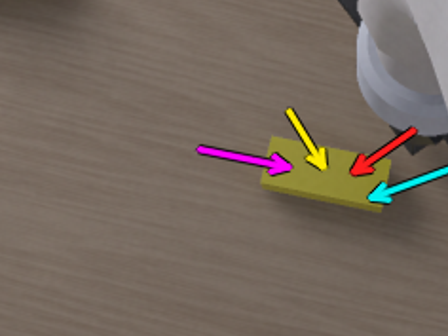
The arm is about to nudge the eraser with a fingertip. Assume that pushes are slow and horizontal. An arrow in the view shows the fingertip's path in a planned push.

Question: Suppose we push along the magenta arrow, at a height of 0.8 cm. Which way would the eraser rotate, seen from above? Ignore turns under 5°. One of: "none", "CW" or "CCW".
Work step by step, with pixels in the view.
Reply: The push goes from [200, 149] to [287, 167].
In the view, it goes mostly right.
The center of mass is at [326, 174].
The push's line passes through the center of mass.
Pushing right, through the center of mass, slides it with almost no turn.
Answer: none
